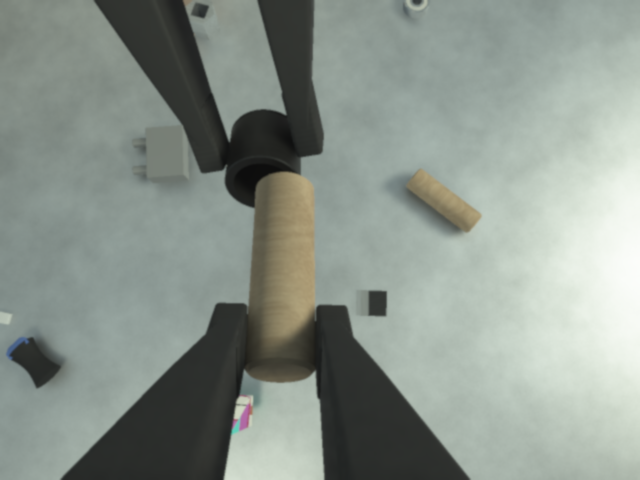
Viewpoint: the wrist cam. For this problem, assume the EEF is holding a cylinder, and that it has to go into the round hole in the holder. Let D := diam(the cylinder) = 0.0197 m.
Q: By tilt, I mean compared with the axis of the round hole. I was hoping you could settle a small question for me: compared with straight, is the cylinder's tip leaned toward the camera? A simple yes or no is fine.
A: Yes
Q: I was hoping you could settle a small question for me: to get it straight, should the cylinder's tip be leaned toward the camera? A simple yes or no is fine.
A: No
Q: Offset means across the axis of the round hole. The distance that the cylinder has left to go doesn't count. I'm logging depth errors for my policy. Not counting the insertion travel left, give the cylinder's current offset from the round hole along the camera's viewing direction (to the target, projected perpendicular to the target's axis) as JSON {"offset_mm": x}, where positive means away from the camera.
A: {"offset_mm": -5.2}
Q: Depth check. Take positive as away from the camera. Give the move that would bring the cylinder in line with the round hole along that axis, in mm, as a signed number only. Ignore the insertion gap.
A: +5.2
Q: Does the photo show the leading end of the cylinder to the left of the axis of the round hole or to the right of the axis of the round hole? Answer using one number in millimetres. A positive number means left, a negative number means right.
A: -7.8
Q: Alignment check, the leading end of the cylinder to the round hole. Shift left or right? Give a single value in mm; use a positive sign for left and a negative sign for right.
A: 7.8
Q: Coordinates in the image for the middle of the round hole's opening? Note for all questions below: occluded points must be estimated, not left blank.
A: [262, 184]
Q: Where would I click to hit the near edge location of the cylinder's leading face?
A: [286, 172]
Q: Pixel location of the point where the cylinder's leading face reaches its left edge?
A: [259, 186]
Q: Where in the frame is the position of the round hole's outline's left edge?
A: [233, 182]
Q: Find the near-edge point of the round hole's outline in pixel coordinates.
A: [263, 163]
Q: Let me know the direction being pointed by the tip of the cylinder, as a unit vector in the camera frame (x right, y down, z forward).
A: [-0.01, -0.86, 0.52]
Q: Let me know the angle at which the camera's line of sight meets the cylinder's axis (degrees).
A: 53
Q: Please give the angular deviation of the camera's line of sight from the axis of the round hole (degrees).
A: 46
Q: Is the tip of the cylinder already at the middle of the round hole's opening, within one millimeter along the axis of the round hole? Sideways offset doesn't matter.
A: no
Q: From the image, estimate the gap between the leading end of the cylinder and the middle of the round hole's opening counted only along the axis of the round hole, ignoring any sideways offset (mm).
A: 5.9
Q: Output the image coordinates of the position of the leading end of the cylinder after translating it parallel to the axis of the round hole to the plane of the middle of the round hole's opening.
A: [285, 175]
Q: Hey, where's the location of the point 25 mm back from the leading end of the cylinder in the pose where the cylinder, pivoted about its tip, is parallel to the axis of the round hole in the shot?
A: [282, 246]
